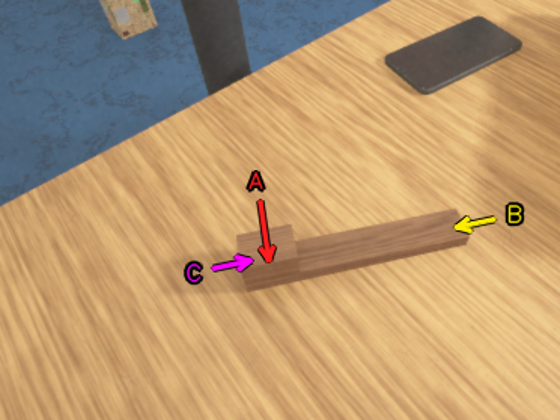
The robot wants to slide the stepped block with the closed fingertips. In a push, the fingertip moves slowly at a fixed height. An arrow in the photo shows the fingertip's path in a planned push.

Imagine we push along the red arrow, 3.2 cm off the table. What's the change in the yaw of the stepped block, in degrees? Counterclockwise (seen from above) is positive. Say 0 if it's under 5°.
16
